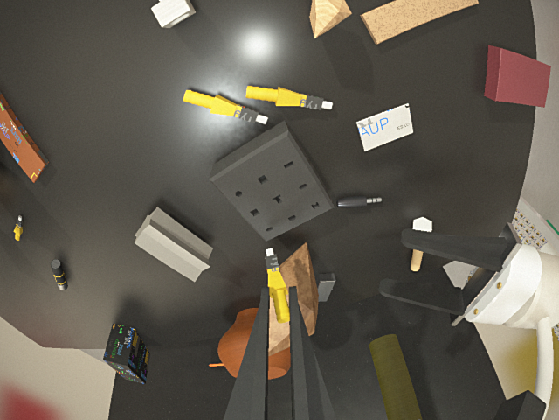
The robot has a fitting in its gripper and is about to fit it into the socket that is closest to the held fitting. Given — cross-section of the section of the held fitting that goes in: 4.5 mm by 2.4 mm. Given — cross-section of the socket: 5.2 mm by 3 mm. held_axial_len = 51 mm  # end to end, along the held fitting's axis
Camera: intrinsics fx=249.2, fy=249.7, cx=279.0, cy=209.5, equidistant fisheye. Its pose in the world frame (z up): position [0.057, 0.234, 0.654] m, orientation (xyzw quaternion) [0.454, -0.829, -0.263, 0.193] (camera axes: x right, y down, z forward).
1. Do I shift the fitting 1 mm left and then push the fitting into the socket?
No. That move goes the wrong way. Swing the fitting's tail end 5° left, pivoting on its tip. Twist it 21° counterclockwise, as seen from its tail end. Move the fitting 1 mm right. Then guide it straight in.

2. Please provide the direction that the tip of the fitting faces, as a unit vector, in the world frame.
[0.04, 0.09, -1.00]

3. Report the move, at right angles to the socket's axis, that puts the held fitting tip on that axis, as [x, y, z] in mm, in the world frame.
[-0.1, -1.2, 0.0]

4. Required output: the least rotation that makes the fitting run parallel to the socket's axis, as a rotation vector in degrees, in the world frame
[-5, 2, 0]

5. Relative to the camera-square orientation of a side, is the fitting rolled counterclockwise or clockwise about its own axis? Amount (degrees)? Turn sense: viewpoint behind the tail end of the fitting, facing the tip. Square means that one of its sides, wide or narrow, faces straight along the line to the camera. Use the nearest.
Hard to tell from this view: probably between 27° clockwise and 21° counterclockwise. I'd look again from closer, or from another side.

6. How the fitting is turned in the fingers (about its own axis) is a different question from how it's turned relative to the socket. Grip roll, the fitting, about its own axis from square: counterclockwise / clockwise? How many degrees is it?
Can't tell exactly from this view: probably between 22° clockwise and 26° counterclockwise. A closer look or another angle would help.
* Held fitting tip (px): (269, 250)
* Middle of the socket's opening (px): (269, 229)
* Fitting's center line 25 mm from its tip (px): (276, 281)
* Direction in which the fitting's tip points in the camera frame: [-0.17, -0.59, 0.79]
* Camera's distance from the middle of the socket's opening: 17.2 cm
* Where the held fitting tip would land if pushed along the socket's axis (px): (268, 229)
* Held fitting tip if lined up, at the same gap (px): (271, 249)
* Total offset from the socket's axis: 1 mm
